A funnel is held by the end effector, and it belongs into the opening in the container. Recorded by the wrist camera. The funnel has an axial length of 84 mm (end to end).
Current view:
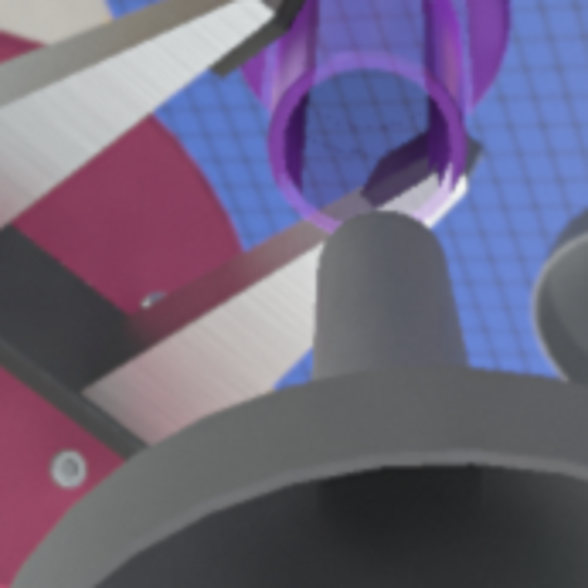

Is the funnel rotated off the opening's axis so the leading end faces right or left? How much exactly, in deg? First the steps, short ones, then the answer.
Leading end at (382, 270)
30 mm back along its center line: (396, 435)
If it were straight, that would be at (380, 435)
The difference has a component of 15.3 px right
At about 12.68 px/mm, that's 15.3 / 12.68 = 1.2 mm
Its back end leans asin(1.2 / 30) = 2° that way, so its leading end points left
So: left, 2°
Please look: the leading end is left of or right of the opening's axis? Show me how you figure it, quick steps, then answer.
Leading end at (382, 270), opening at (367, 148)
Gap along the axis ≈ 23.3 mm
Pushed straight in, it lands at (383, 165)
Its miss has a component of 16.4 px right
Scale that way ≈ 10.4 px/mm
Offset = 16.4 / 10.4 = 1.6 mm
So: right
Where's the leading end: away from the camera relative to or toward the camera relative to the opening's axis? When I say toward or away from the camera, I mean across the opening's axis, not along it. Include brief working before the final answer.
Leading end at (382, 270), opening at (367, 148)
Gap along the axis ≈ 23.3 mm
Pushed straight in, it lands at (383, 165)
Its miss has a component of 17.2 px away from the camera
Scale that way ≈ 9.75 px/mm
Offset = 17.2 / 9.75 = 1.8 mm
So: away
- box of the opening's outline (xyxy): [283, 68, 450, 225]
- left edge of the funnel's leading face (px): (317, 270)
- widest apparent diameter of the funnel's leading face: 130 px
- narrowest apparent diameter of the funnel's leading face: 118 px
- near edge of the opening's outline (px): (368, 67)
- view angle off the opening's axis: 23°
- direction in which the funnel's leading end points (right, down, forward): [-0.02, -0.55, 0.83]
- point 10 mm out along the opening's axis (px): (366, 190)
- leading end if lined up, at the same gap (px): (364, 252)
